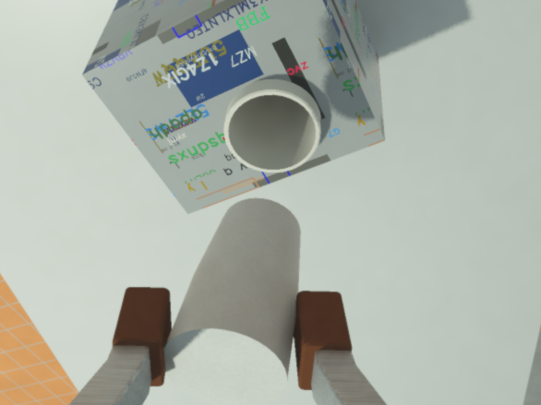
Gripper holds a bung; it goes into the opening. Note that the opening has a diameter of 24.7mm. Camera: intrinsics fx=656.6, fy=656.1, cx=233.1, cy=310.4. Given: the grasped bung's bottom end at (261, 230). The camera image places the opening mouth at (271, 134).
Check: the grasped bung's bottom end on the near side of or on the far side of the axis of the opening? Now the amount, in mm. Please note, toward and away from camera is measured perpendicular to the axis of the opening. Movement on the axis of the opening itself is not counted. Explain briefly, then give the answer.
Leading end at (261, 230), opening at (271, 134)
Gap along the axis ≈ 38.5 mm
Pushed straight in, it lands at (271, 138)
Its miss has a component of 4.3 px to the far side
Scale that way ≈ 3.02 px/mm
Offset = 4.3 / 3.02 = 1.4 mm
Answer: Far side, 1.4 mm
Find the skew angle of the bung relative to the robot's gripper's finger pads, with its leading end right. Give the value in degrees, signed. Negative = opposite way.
+10
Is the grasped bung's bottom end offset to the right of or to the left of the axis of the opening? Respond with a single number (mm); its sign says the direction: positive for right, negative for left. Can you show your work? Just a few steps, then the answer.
Leading end at (261, 230), opening at (271, 134)
Gap along the axis ≈ 38.5 mm
Pushed straight in, it lands at (271, 138)
Its miss has a component of 0.0 px left
Scale that way ≈ 3.55 px/mm
Offset = 0.0 / 3.55 = 0.0 mm
Answer: 0.0
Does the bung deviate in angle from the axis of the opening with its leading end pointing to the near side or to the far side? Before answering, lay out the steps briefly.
Leading end at (261, 230)
30 mm back along its center line: (237, 319)
If it were straight, that would be at (250, 324)
The difference has a component of 3.5 px to the near side
At about 2.95 px/mm, that's 3.5 / 2.95 = 1.2 mm
Its back end leans asin(1.2 / 30) = 2° that way, so its leading end points to the far side
Answer: Far side
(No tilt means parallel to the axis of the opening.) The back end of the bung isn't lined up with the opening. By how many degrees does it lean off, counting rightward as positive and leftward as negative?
-6°
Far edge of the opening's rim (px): (267, 169)
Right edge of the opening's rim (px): (315, 138)
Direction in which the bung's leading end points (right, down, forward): [0.20, -0.72, 0.67]
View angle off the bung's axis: 41 degrees
